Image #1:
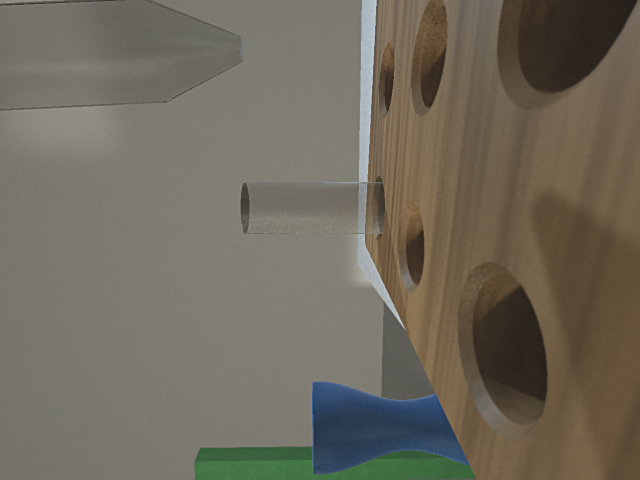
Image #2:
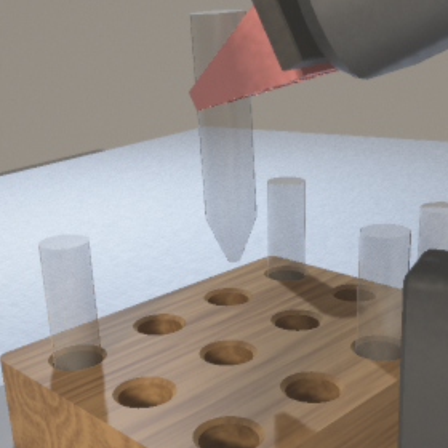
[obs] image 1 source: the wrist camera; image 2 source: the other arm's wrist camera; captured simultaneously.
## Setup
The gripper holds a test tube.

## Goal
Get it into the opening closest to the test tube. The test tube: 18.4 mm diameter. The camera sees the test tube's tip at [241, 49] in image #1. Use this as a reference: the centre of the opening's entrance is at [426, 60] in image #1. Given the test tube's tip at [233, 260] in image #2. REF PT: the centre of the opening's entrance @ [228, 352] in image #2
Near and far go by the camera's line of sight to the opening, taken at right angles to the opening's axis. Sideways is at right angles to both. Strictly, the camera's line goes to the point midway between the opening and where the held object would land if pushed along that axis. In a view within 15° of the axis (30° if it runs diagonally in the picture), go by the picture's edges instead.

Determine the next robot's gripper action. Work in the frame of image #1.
Tilt the test tube's rear end 3° toward the top of the picture, pivoting on its leading end. Shift the test tube 2 mm toward the bottom of the picture and 3 mm further from the camera. Then slide it straight in.
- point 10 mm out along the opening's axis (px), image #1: [379, 59]
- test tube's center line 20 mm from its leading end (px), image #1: [139, 53]
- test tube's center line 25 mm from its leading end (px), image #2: [229, 194]
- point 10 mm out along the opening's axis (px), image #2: [227, 328]
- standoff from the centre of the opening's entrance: 38 mm
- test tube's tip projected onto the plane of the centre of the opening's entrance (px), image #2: [237, 354]
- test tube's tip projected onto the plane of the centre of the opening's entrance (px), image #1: [432, 51]
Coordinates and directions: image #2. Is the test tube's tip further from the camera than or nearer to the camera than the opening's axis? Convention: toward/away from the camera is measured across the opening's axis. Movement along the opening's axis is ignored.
nearer
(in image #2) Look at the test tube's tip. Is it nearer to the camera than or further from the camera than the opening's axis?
nearer
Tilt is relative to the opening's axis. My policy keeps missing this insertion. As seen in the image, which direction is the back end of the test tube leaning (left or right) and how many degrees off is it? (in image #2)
Left, 2 degrees
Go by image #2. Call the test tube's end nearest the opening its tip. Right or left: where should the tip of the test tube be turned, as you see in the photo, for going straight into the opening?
left
